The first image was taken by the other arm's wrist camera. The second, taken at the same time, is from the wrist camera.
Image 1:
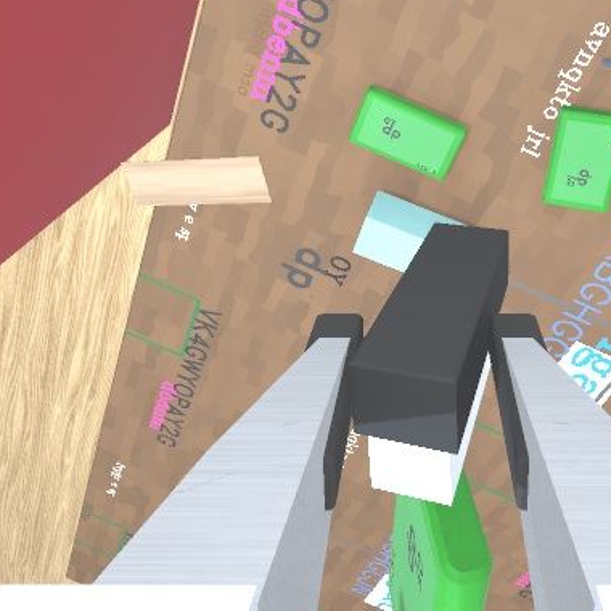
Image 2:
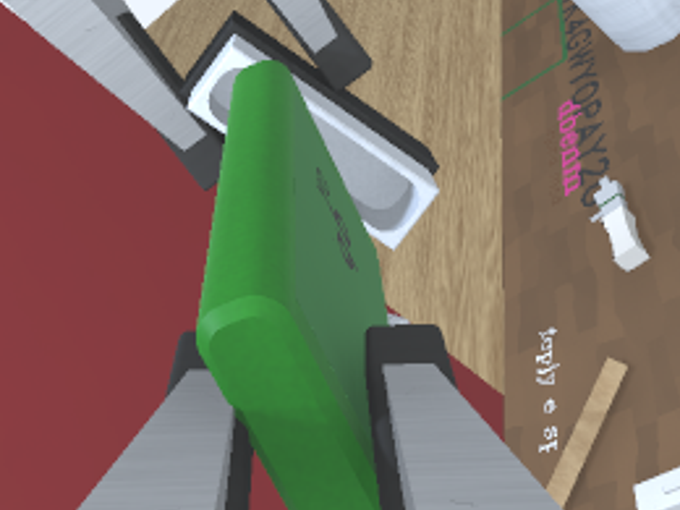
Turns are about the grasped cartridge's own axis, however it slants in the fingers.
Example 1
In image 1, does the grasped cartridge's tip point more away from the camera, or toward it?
Toward

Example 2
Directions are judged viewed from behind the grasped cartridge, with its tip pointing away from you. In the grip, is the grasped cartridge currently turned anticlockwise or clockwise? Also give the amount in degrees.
23° anticlockwise

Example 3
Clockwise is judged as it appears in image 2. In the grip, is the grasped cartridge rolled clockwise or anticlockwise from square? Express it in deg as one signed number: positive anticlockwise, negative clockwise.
23

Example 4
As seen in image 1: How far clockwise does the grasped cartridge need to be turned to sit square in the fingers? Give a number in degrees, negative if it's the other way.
-23

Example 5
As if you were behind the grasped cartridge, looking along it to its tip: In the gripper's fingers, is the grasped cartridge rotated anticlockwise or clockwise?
Anticlockwise
